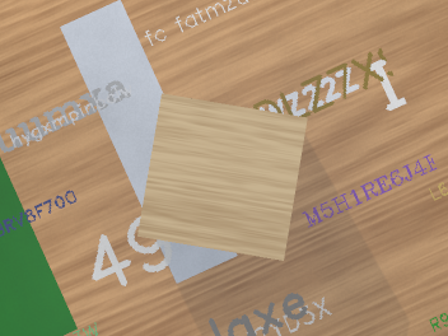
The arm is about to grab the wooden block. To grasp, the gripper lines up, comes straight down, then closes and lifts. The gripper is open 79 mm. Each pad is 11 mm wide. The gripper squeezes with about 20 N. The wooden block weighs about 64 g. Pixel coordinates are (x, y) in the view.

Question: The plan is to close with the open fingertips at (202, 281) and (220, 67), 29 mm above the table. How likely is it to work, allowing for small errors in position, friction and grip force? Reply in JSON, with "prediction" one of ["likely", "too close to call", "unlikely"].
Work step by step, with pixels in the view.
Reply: Way in: clear.
The fingers overlap it by 11 mm from their tips.
Width at the pads: 51 mm
Once gripped, the pads press on it about 5° from head-on.
Weight: about 64 g
Center of mass: (224, 179), 5 mm horizontally from the middle of where it's gripped
The pads can hold that.
Answer: {"prediction": "likely"}
